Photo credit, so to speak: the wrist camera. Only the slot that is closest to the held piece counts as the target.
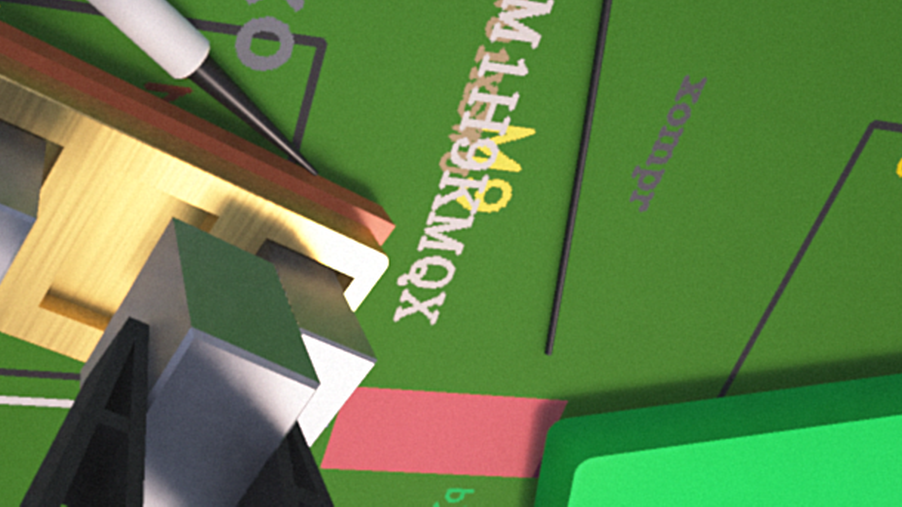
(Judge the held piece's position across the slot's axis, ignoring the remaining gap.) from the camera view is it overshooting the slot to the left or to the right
to the right
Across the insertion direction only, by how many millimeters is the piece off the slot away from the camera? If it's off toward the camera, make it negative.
-16.9 mm
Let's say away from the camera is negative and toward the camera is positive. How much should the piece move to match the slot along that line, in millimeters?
-16.9 mm
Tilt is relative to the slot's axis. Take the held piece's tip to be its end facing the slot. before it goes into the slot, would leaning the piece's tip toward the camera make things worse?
no
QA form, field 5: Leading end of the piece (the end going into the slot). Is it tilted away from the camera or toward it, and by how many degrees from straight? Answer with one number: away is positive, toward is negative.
6°
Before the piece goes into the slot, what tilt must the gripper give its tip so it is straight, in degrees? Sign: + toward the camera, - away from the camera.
+6°
